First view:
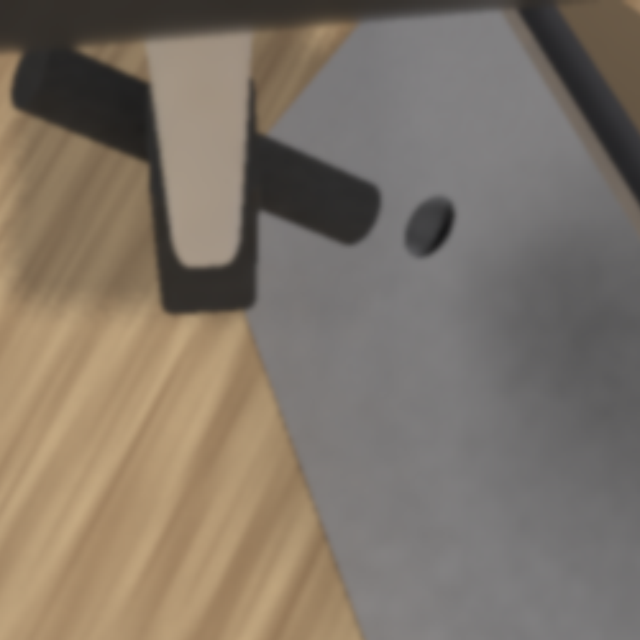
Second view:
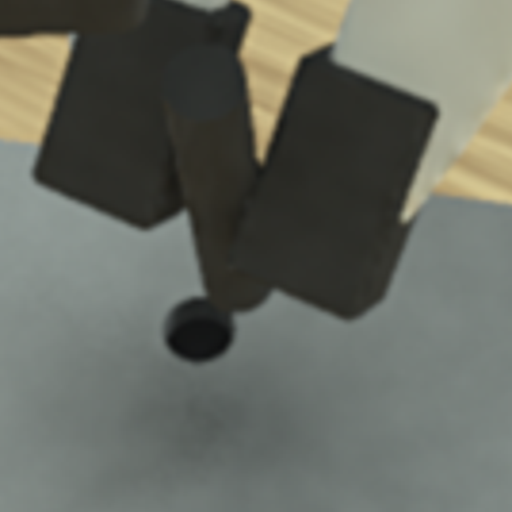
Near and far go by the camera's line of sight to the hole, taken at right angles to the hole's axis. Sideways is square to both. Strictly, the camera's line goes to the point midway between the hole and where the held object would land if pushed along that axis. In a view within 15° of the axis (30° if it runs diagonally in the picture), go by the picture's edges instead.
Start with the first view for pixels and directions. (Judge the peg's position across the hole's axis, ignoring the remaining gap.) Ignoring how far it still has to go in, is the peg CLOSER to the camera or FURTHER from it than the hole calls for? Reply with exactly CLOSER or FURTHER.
CLOSER
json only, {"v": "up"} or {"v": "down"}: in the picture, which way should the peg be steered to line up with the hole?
{"v": "up"}
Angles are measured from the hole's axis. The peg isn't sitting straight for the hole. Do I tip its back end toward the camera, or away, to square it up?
Toward
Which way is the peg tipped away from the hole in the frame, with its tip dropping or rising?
rising
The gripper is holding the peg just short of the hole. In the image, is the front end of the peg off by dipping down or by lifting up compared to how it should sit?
up
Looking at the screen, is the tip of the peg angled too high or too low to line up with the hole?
Too high
